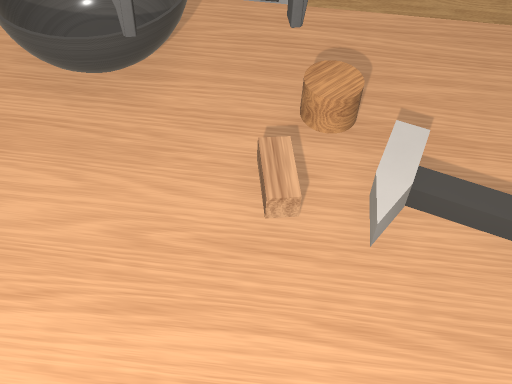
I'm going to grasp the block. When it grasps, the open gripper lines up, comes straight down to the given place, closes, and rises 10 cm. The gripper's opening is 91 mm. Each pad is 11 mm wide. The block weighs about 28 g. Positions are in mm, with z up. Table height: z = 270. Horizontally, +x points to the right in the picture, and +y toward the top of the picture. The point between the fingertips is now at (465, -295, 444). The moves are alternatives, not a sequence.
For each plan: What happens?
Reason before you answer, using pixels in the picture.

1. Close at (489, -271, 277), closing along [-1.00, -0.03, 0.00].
Open fingertips: (192, 179) and (301, 179)
Their height above the table: 7 mm
Way in: clear.
The fingers overlap it by 18 mm from their tips.
Width at the pads: 27 mm
Once gripped, the pads press on it head-on.
Weight: about 28 g
Center of mass: (277, 176), 2 mm horizontally from the middle of where it's gripped
The pads can hold that.
Answer: It's held firmly, and lifts cleanly.

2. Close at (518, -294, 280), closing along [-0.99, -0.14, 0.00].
Open fingertips: (226, 204) and (337, 194)
Their height above the table: 10 mm
Way in: clear.
The fingers overlap it by 15 mm from their tips.
Width at the pads: 27 mm
Once gripped, the pads press on it head-on.
Weight: about 28 g
Center of mass: (277, 176), 23 mm horizontally from the middle of where it's gripped
The pads can hold that.
Answer: It's held firmly, and lifts cleanly.

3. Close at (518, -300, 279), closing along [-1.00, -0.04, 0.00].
Open fingertips: (225, 206) and (338, 205)
Their height above the table: 9 mm
Way in: clear.
The fingers overlap it by 17 mm from their tips.
Width at the pads: 27 mm
Once gripped, the pads press on it head-on.
Weight: about 28 g
Center of mass: (277, 176), 30 mm horizontally from the middle of where it's gripped
The pads can hold that.
Answer: It's held firmly, and lifts cleanly.
